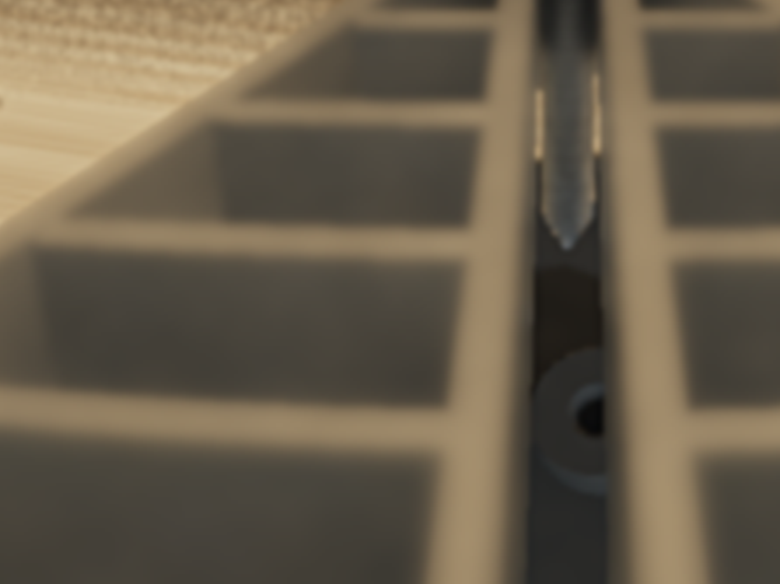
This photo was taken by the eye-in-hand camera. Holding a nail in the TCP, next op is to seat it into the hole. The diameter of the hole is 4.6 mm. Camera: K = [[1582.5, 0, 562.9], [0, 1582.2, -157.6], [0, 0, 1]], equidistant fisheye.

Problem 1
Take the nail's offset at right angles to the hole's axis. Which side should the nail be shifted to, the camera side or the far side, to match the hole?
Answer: The camera side, 4.0 mm.
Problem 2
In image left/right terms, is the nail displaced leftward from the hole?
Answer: No
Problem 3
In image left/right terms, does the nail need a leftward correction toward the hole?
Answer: Yes
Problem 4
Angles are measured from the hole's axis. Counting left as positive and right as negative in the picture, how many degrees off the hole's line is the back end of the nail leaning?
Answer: -9°
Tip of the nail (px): (567, 245)
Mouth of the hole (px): (597, 411)
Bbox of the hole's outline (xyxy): [574, 389, 621, 432]
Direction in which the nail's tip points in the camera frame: [0.00, 0.69, 0.73]
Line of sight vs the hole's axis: 22 deg
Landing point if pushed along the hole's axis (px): (608, 367)
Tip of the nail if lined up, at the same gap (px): (554, 295)
